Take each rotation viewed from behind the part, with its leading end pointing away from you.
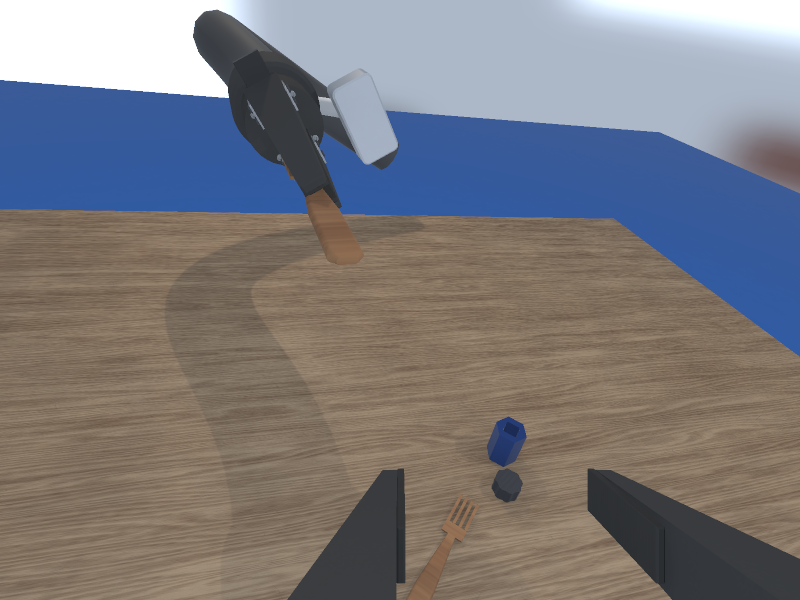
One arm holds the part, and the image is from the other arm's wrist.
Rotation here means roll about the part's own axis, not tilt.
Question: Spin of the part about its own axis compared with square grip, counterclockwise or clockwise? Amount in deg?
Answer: counterclockwise, 29.4 deg
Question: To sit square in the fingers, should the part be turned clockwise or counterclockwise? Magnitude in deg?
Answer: clockwise, 29.4 deg
